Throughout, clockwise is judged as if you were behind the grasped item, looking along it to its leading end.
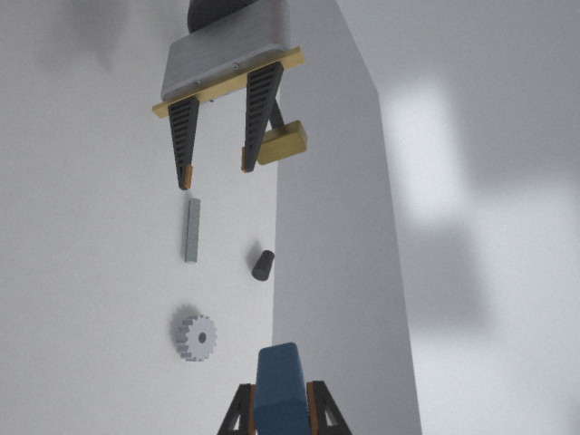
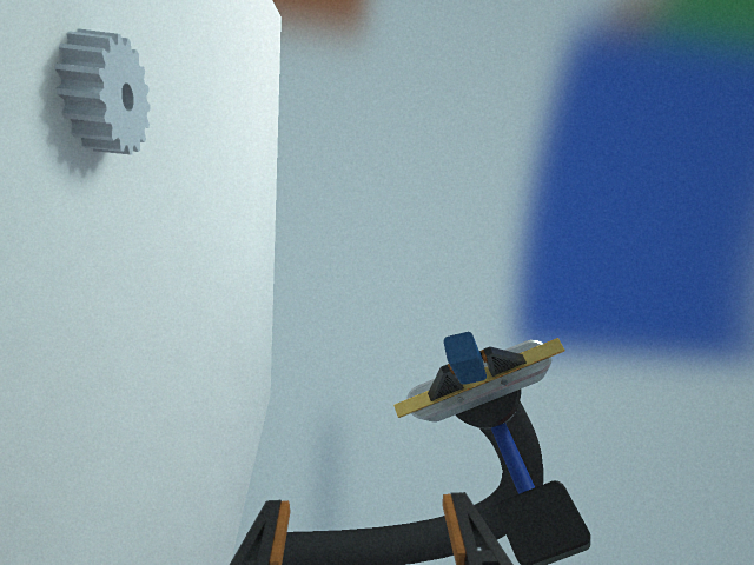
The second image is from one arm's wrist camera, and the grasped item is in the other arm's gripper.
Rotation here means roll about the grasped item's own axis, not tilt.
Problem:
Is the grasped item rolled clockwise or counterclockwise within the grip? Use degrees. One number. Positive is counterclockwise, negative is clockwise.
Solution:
+10.5
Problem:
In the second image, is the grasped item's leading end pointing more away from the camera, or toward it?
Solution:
toward
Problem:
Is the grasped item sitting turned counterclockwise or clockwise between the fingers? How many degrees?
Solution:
counterclockwise, 10.5°
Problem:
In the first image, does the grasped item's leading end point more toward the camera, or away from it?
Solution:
away
